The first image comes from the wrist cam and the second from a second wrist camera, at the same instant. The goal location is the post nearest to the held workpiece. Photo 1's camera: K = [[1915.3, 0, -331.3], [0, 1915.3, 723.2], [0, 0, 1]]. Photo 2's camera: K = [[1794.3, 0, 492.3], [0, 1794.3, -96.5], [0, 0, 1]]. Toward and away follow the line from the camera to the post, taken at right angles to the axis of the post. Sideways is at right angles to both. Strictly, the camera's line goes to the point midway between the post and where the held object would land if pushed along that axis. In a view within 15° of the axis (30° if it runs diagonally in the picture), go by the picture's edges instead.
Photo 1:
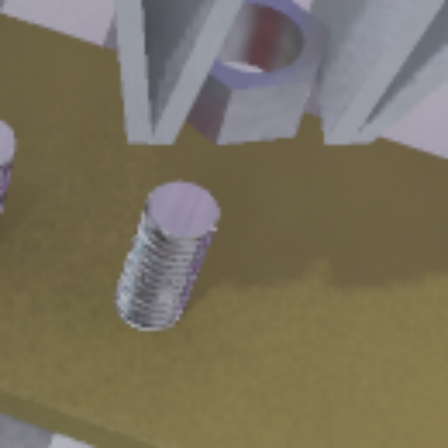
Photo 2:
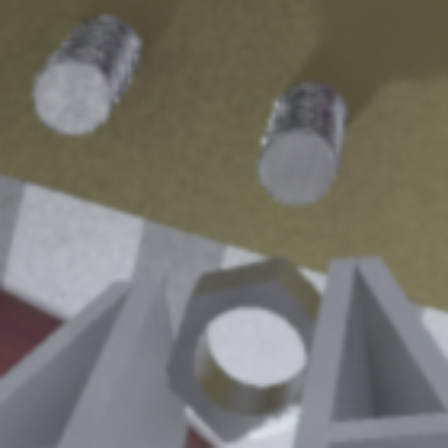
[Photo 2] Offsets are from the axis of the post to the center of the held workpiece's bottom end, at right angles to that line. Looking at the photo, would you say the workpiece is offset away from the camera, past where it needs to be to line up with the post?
Yes
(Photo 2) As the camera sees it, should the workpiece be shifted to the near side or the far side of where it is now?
the near side
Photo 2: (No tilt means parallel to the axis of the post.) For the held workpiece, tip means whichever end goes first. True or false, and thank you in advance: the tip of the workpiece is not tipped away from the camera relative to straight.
False
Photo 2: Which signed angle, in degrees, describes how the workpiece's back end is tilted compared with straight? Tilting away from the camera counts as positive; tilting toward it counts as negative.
-4°
